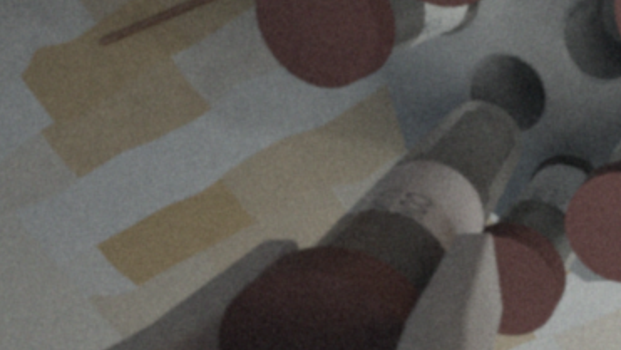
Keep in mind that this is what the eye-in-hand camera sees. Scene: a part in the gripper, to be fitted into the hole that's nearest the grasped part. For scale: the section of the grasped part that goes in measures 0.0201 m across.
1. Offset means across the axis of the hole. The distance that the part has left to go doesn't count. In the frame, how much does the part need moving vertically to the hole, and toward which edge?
6 mm, toward the top edge

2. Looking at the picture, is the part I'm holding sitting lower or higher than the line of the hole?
lower

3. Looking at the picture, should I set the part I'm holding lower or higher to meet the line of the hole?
higher

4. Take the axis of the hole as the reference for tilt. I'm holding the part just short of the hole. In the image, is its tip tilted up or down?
Down

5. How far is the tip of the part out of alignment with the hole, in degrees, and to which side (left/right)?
10 degrees, left
